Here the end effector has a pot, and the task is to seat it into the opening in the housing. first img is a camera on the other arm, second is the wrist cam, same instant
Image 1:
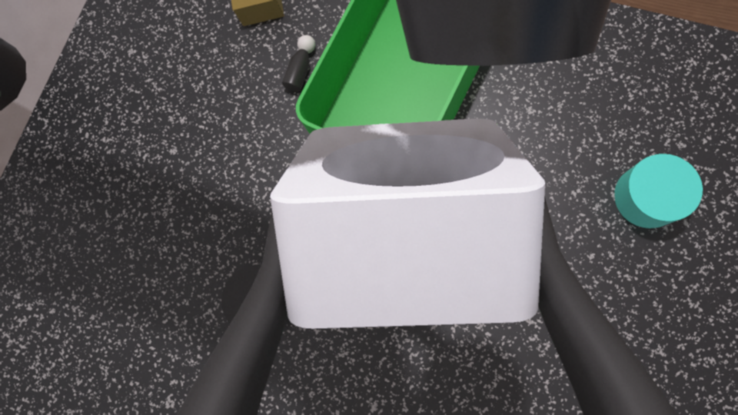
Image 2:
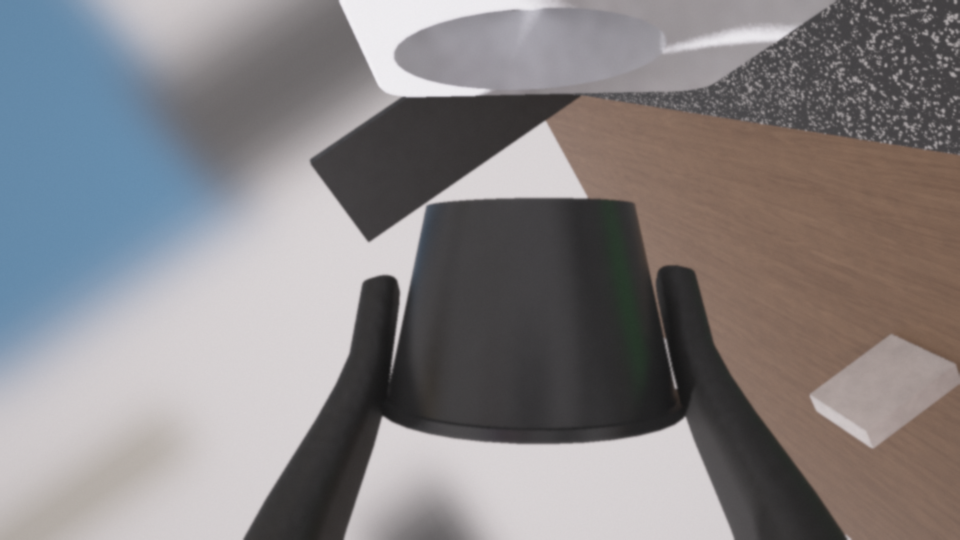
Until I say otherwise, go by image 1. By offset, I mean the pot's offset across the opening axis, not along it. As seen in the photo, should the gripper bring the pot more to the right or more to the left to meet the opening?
It should bring it more to the left.

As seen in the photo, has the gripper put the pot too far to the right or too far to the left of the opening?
It has put it too far to the right.

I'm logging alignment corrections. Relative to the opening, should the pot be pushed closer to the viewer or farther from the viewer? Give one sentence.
It should be pushed closer to the viewer.

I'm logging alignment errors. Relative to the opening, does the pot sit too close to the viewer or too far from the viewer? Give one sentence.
It sits too far from the viewer.

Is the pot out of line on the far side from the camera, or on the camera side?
On the far side from the camera, 4 mm.
